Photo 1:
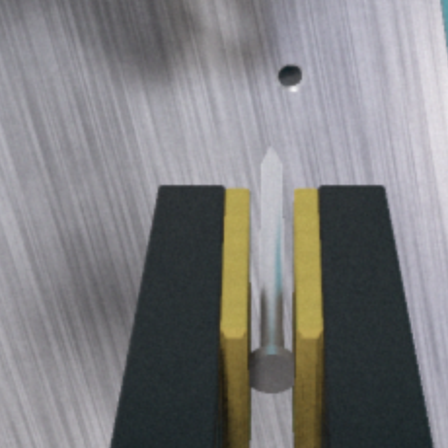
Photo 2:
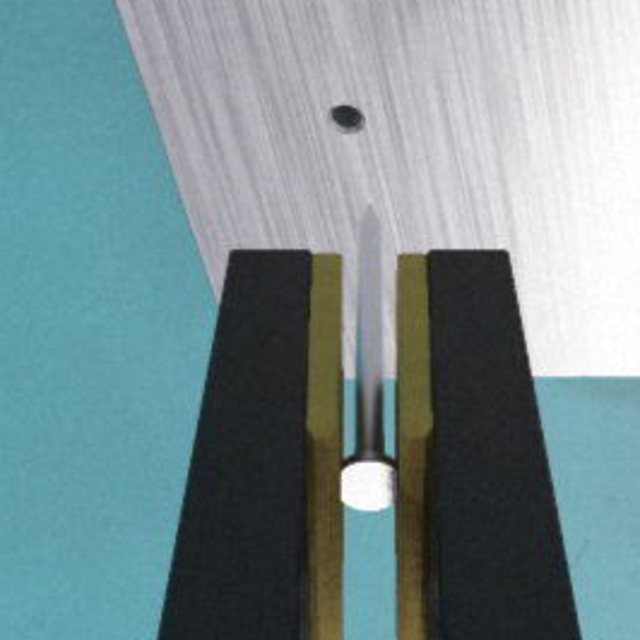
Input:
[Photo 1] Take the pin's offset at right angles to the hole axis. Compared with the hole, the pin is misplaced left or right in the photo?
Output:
Left
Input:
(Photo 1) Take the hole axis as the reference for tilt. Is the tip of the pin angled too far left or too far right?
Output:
Too far right
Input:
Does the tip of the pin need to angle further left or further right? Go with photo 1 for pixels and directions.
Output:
Further left
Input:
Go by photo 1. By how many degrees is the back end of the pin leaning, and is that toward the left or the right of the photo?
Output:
9°, toward the left.
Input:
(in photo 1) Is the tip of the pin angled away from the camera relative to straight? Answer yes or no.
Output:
no
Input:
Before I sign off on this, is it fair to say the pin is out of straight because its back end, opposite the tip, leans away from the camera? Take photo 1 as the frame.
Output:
Yes
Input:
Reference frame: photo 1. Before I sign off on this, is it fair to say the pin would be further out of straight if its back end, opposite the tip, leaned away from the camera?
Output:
Yes
